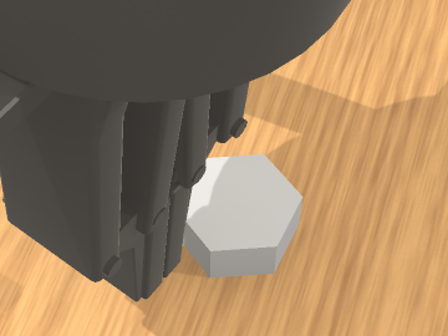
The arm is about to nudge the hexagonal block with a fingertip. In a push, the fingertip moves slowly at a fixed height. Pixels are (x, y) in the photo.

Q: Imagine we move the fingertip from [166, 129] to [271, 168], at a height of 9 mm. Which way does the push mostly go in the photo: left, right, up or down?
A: right

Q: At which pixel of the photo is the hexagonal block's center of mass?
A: [237, 215]

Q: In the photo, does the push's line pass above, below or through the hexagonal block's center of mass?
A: Above it

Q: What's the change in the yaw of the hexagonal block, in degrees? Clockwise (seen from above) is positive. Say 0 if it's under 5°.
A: 56
